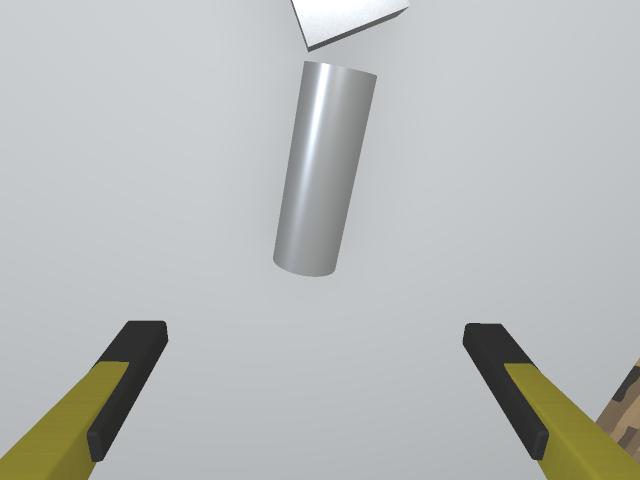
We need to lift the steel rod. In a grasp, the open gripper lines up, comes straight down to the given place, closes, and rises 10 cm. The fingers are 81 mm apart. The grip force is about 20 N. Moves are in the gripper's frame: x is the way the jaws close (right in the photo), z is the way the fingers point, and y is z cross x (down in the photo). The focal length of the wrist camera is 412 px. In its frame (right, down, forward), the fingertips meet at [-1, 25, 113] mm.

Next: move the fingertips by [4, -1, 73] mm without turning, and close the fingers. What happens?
The fingers miss it, and close on air.

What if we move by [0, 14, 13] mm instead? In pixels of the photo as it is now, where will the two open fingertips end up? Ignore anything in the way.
[185, 347] and [442, 349]

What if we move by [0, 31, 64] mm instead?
[220, 312] and [402, 314]

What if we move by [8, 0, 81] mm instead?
[242, 233] and [418, 235]

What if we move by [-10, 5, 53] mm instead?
[185, 268] and [389, 271]

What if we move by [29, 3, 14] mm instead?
[278, 314] and [537, 317]

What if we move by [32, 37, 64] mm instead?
[293, 324] and [471, 325]
